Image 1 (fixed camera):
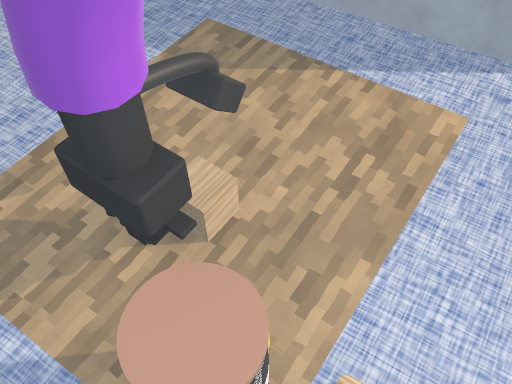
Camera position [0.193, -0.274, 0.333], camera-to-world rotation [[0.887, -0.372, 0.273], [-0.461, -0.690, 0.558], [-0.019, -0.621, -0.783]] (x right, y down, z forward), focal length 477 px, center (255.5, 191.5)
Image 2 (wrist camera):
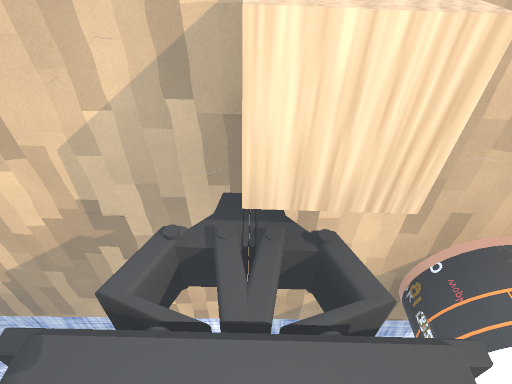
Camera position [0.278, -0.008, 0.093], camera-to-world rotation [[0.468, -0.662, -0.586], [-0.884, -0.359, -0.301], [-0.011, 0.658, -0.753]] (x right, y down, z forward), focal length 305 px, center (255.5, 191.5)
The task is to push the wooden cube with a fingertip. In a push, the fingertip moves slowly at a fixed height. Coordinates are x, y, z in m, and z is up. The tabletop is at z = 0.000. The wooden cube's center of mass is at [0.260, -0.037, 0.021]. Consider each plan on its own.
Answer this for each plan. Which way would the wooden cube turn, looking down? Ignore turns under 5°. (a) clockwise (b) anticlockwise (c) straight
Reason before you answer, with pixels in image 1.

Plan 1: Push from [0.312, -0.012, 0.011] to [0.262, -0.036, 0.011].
Center of mass: [202, 198]
Path: [246, 164] to [206, 204]
The line of the push goes through the center of mass.
That leaves almost no lever to turn it.
Answer: c

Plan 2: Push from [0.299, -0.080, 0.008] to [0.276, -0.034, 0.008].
Center of mass: [202, 198]
Path: [268, 226] to [220, 197]
Looking along the push, its line passes 0.016 m right of the center of mass.
Pushing on the right turns it counterclockwise.
Answer: b
